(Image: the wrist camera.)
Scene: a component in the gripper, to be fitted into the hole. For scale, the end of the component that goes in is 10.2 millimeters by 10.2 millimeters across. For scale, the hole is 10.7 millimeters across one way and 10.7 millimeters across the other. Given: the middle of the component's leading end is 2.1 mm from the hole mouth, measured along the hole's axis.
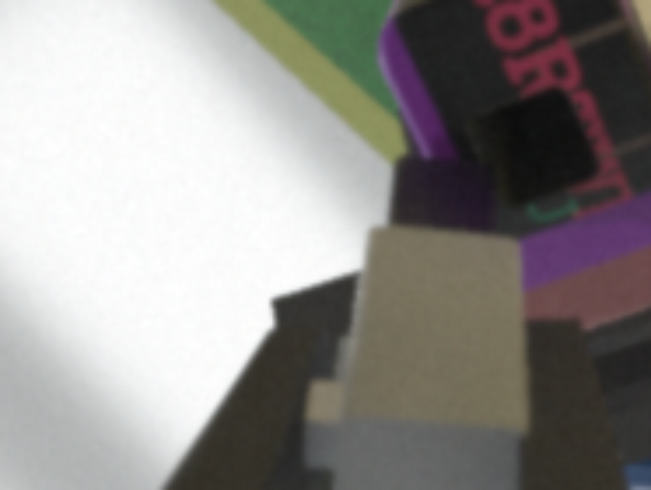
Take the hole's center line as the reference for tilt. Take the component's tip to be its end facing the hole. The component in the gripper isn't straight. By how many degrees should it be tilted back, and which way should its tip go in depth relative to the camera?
6°, tip away from the camera
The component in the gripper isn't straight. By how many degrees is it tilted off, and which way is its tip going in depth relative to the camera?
6°, tip toward the camera
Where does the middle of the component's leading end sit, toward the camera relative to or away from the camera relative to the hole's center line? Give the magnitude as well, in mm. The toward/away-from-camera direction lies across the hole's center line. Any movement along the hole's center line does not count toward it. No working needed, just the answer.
away, 6.2 mm
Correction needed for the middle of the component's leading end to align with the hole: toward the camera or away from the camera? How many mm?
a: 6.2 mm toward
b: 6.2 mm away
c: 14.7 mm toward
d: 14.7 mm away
a
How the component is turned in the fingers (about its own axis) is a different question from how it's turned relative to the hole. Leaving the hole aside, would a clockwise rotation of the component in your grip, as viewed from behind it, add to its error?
Yes
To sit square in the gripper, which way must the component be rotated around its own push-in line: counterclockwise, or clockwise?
It must be rotated counterclockwise, by 10 degrees.
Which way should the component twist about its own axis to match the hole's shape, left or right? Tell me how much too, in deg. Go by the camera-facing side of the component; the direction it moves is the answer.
left, 31°
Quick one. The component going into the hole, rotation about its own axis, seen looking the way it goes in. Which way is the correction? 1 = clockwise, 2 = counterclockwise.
2
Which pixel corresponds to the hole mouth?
[534, 148]
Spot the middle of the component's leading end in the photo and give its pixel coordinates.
[440, 200]
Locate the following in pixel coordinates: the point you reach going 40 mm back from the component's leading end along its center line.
[426, 474]
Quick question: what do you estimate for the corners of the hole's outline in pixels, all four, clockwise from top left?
[464, 121], [563, 83], [602, 174], [507, 210]
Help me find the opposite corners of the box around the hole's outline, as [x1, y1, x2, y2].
[464, 83, 602, 210]
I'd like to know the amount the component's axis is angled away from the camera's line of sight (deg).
31°
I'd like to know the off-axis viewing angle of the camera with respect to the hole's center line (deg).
22°
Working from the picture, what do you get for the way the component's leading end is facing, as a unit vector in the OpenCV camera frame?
[-0.08, -0.53, 0.84]
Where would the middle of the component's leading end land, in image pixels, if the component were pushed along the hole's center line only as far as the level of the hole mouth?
[442, 191]
